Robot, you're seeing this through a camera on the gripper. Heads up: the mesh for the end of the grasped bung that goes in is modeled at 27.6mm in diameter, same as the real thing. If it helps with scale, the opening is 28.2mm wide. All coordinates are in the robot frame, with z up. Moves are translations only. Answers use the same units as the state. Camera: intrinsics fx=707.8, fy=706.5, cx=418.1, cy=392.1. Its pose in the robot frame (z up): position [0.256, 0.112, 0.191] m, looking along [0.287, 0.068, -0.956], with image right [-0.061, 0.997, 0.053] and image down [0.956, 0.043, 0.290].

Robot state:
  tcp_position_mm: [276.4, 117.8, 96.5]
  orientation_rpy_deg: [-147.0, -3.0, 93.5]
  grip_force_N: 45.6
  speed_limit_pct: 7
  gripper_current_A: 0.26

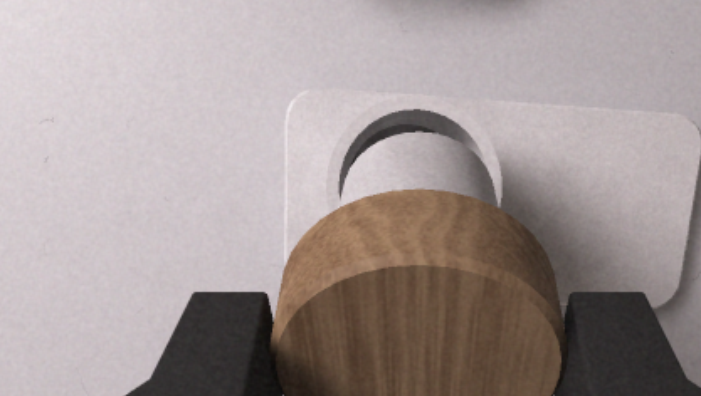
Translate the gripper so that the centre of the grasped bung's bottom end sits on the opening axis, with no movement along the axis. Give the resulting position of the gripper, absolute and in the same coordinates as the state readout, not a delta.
[274.8, 117.8, 96.5]

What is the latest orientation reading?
[-147.0, -3.0, 93.5]
